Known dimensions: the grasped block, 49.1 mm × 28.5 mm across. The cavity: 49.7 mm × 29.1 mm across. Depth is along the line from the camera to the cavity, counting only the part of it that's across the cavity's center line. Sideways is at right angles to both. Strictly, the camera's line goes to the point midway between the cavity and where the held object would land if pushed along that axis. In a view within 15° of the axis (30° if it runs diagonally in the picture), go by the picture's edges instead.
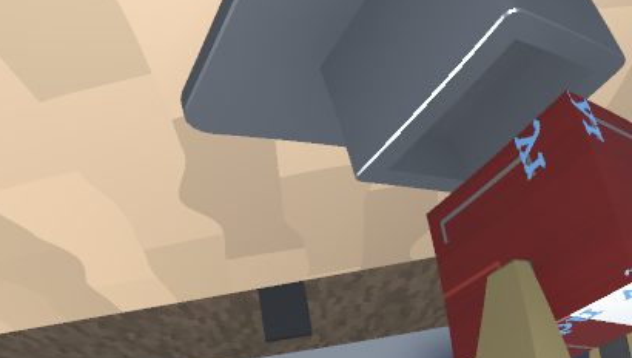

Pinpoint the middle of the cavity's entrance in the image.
(490, 121)

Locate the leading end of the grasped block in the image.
(532, 171)

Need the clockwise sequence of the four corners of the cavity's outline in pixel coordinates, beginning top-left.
(515, 38), (596, 71), (469, 181), (387, 169)

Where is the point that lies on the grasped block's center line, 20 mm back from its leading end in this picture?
(558, 258)

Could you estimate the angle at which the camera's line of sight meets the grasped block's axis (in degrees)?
63

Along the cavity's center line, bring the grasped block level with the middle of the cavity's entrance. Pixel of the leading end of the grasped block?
(511, 119)

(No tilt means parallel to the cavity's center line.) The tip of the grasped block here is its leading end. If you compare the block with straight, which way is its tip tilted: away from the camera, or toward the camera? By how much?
Away from the camera, 4 degrees

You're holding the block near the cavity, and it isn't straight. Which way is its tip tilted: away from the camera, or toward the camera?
away

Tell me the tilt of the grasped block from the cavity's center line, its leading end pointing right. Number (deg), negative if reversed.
2

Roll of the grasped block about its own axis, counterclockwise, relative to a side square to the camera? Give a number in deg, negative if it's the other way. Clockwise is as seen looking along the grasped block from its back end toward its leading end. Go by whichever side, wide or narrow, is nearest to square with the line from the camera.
34

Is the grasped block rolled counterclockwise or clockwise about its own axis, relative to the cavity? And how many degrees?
0 deg
